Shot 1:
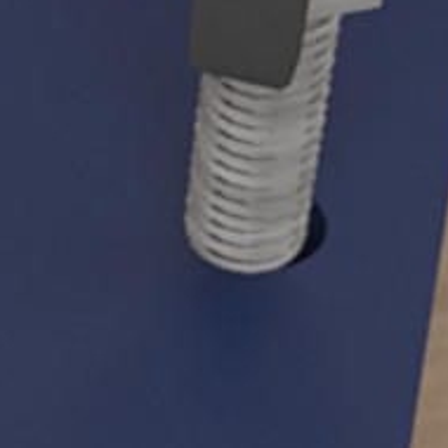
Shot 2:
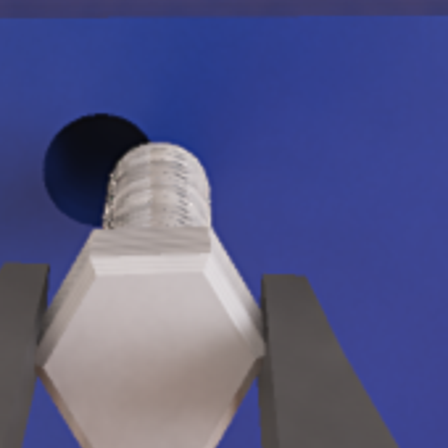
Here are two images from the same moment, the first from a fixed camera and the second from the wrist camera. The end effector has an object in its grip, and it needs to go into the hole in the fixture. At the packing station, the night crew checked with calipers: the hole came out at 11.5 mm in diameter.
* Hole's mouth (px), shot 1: [259, 221]
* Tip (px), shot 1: [244, 231]
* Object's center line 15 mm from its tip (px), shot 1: [263, 96]
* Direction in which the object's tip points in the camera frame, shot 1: [-0.05, 0.74, 0.67]
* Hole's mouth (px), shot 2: [100, 170]
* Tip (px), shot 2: [158, 190]
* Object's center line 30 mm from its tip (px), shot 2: [152, 325]
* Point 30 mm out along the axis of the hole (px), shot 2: [63, 297]
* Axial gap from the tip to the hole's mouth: 4.0 mm
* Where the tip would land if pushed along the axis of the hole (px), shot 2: [161, 176]
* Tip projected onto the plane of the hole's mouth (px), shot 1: [239, 267]
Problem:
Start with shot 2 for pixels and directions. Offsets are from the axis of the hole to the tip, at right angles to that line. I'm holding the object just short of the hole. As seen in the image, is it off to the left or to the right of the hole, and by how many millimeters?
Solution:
To the right, 6.0 mm
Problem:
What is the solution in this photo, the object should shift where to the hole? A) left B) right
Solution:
A
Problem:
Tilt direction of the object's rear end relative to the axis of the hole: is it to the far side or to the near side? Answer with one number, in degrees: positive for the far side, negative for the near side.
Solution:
-1
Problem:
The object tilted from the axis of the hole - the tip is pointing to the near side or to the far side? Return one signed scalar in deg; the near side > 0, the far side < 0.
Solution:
-1
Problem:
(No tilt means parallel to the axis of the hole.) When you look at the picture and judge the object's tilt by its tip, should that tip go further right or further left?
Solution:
The tip should go further right.
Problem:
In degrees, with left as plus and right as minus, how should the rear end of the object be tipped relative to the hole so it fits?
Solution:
+3°
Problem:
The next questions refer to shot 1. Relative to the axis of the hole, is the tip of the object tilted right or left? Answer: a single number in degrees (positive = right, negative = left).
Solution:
0
